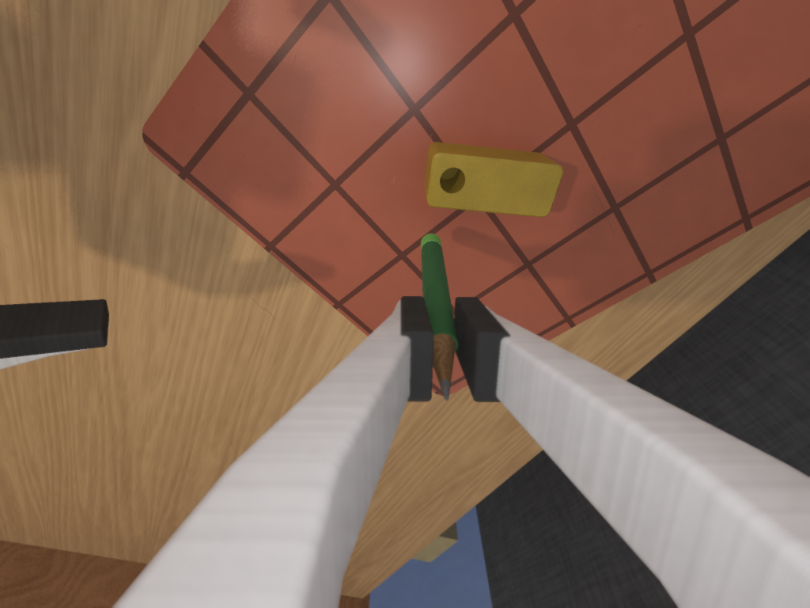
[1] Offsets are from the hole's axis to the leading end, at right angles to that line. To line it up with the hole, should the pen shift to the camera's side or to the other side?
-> the camera's side
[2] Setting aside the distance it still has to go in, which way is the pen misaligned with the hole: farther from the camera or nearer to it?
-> Farther
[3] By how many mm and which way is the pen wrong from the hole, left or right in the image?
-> 19 mm left
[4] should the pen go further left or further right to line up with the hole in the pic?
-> further right
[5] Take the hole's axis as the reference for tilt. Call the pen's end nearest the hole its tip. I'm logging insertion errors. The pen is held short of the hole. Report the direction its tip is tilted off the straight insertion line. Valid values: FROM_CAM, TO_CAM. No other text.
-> FROM_CAM
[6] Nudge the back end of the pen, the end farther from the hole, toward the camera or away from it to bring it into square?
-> Away from it
